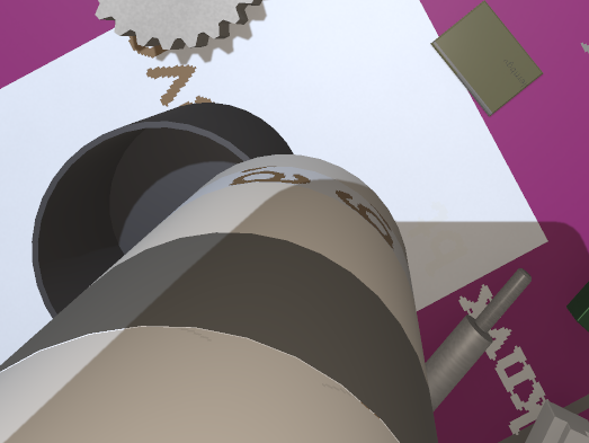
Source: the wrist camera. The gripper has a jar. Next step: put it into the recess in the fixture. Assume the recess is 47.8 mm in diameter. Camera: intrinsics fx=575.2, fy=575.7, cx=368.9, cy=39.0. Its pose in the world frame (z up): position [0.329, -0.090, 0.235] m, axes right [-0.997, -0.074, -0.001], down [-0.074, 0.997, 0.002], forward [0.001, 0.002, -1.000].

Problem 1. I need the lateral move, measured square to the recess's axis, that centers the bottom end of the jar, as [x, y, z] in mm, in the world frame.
[26.6, 1.6, 0.0]
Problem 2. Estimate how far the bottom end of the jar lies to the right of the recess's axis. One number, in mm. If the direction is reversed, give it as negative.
26.6
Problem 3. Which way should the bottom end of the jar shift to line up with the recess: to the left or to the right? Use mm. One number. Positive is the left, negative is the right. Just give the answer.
26.6
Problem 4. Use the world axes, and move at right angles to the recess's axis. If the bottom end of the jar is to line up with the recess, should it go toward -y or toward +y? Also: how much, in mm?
+y, 1.6 mm
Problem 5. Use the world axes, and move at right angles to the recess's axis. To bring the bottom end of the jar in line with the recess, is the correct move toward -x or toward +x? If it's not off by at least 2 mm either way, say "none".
+x
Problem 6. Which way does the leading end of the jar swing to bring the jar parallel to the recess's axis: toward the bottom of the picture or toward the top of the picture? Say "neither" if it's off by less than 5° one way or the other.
neither
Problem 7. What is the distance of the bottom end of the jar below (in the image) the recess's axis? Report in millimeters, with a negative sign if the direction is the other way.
0.4
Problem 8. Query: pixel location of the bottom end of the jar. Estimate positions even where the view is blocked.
(287, 272)
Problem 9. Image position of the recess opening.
(159, 249)
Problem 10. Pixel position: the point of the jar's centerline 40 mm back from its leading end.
(234, 423)
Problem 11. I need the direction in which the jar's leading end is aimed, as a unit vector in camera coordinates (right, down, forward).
[0.00, 0.00, 1.00]
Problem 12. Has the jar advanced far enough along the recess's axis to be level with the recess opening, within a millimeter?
no
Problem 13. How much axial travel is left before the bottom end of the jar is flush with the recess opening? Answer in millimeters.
10.3 mm
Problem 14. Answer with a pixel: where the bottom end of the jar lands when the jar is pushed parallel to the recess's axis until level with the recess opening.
(294, 251)
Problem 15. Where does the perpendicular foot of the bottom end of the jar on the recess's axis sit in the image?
(138, 270)
